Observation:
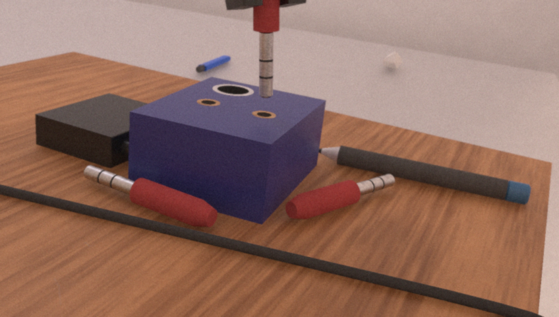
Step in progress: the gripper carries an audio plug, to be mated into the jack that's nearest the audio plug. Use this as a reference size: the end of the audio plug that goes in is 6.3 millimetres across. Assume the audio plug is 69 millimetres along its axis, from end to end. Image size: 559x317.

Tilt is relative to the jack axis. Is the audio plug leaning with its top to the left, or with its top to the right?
Top to the left
